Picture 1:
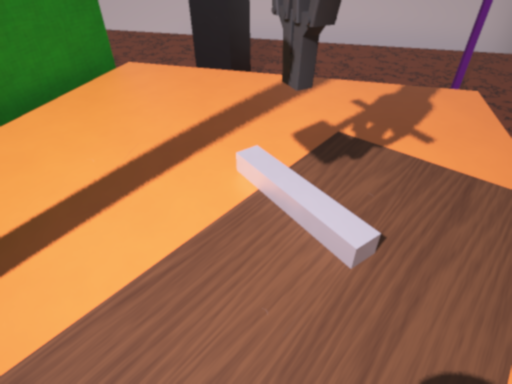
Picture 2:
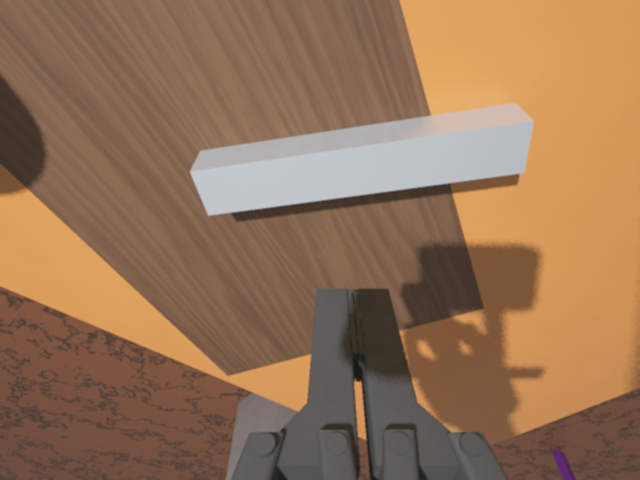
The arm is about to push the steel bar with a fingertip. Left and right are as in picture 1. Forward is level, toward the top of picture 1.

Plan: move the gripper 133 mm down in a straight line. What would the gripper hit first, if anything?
The steel bar
